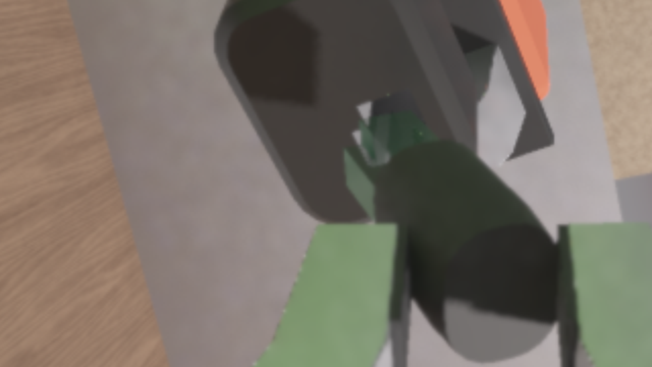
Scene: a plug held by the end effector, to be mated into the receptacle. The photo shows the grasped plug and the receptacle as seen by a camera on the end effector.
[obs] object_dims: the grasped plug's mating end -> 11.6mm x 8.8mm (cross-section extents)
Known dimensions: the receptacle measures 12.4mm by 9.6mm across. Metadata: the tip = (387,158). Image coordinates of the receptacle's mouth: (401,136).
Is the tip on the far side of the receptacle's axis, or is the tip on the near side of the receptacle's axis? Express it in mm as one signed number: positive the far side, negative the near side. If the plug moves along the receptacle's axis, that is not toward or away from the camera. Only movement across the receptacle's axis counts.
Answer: -3.6
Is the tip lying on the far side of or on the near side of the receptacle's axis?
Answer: near side
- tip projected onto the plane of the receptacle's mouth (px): (393,111)
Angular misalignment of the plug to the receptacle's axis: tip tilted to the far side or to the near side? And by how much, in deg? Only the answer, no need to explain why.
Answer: far side, 10°
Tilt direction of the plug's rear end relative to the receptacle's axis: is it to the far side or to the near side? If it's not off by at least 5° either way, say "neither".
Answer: near side
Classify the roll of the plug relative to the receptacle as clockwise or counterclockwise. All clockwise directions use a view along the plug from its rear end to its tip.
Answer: clockwise
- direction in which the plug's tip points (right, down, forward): [-0.35, -0.41, 0.84]
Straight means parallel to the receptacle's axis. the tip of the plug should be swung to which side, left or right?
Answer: right
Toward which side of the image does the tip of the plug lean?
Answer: Left
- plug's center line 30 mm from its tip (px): (477,264)
